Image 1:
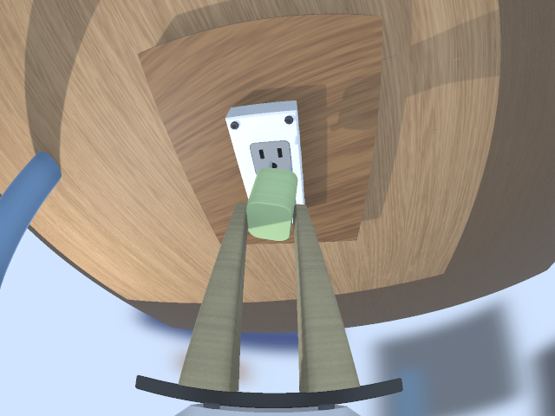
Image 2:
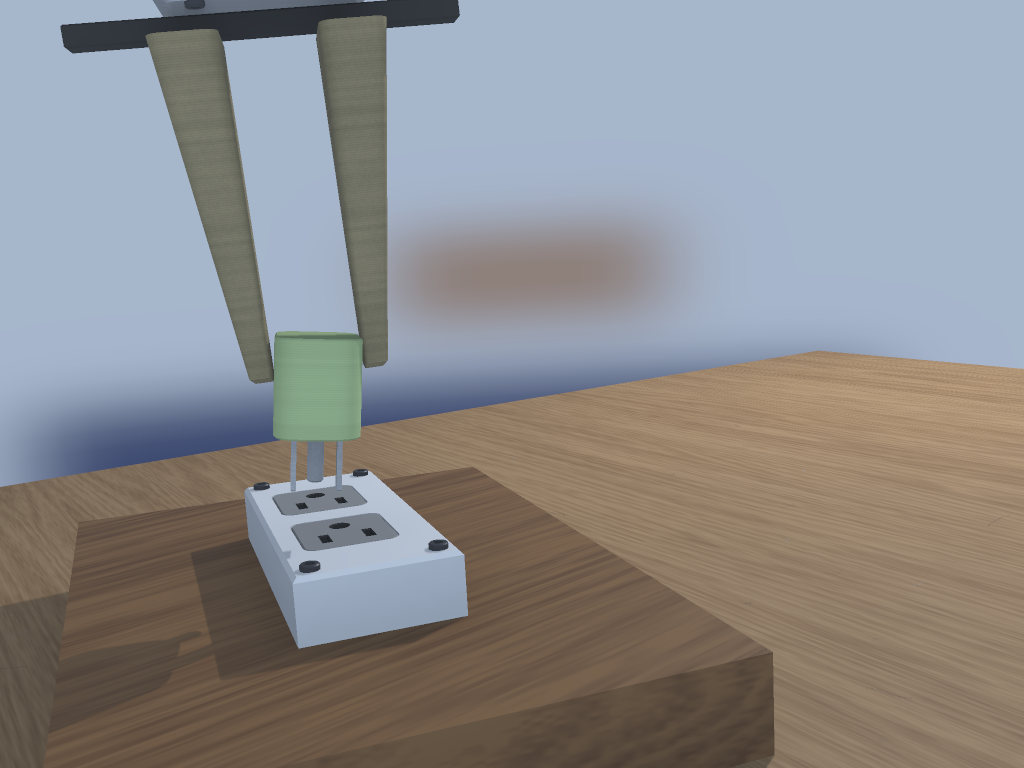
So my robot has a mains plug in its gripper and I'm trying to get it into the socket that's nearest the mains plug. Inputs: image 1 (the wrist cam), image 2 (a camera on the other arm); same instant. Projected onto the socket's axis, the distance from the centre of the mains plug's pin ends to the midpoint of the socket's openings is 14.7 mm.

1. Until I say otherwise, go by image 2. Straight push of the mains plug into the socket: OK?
Not yet. Swing the mains plug's back end 5.7 deg left, pivoting on its leading end. Turn it 9.0 deg counterclockwise, as seen from its back end. Move the mains plug 6.9 mm right and 1.2 mm to the far side. Then push it straight in.
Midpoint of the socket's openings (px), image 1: [271, 159]
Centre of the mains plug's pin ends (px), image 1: [280, 171]
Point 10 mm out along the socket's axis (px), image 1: [270, 168]
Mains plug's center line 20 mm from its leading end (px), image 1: [275, 193]
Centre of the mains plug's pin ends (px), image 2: [315, 485]
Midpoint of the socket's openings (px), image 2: [343, 530]
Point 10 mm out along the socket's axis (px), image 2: [340, 497]
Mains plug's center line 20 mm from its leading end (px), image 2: [316, 416]
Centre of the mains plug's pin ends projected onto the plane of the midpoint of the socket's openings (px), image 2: [319, 534]
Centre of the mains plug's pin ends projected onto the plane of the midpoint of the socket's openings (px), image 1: [281, 158]
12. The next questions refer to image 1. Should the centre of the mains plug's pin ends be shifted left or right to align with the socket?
Left
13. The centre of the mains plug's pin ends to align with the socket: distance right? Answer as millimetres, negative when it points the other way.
-6.8
